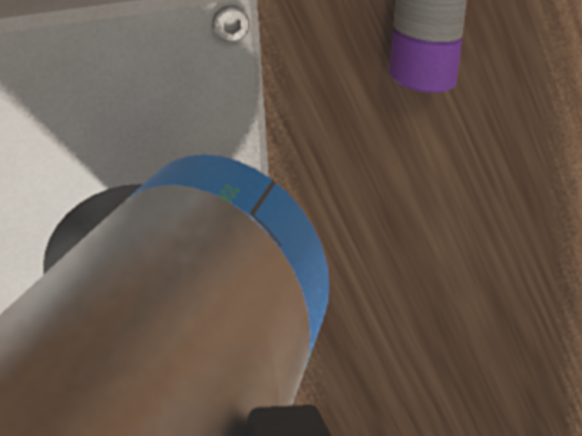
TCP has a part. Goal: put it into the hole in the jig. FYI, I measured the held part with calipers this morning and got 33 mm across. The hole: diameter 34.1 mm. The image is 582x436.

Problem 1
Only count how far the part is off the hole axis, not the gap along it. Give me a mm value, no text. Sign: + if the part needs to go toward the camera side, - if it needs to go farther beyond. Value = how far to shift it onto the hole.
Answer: -10.8

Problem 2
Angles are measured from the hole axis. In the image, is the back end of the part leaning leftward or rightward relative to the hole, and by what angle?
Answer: Leftward, 31°

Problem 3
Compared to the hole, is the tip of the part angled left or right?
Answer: Right.

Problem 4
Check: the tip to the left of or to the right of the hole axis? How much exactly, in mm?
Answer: Right, 15.6 mm

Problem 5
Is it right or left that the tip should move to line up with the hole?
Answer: Left

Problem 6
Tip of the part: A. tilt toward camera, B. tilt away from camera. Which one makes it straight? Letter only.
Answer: A

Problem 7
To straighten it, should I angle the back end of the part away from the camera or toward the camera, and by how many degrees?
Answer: Away from the camera, 17 degrees

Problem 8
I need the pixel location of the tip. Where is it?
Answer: (224, 254)

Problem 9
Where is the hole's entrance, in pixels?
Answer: (134, 264)

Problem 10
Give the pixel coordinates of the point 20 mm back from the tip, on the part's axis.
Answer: (173, 330)

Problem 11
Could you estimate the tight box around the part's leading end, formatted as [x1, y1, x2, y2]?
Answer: [134, 153, 328, 358]

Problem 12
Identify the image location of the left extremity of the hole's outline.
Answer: (45, 286)

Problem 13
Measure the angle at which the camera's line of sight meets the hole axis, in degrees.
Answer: 41°

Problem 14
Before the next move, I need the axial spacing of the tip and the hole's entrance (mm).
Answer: 14.9 mm

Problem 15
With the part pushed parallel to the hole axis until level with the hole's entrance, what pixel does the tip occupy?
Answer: (205, 196)

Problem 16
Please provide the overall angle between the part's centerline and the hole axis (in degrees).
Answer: 35°
